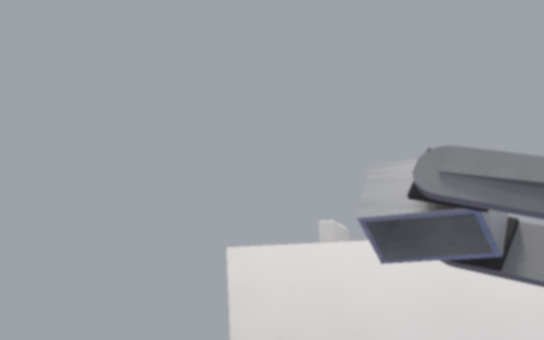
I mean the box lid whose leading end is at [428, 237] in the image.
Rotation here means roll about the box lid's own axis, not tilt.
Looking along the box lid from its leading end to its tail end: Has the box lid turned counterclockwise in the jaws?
Yes
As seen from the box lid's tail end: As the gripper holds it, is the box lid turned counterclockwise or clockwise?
Clockwise
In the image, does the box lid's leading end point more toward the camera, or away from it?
Toward
